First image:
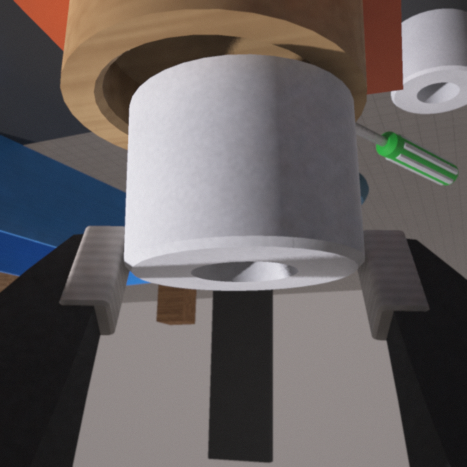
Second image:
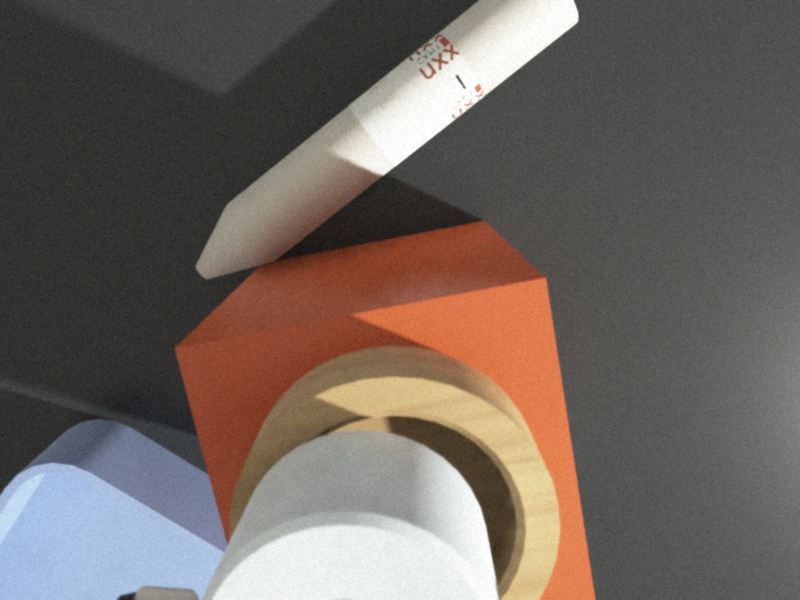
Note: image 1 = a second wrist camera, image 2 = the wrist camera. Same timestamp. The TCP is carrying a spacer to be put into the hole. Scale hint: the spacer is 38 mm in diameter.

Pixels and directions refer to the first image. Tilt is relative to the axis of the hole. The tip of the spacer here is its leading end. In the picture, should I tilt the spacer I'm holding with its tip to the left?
No
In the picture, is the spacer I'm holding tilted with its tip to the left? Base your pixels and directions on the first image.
Yes
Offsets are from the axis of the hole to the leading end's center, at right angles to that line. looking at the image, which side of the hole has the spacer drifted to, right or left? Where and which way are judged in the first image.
right
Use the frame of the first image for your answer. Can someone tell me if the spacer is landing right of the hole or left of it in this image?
It's landing right of it.
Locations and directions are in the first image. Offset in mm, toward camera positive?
1 mm
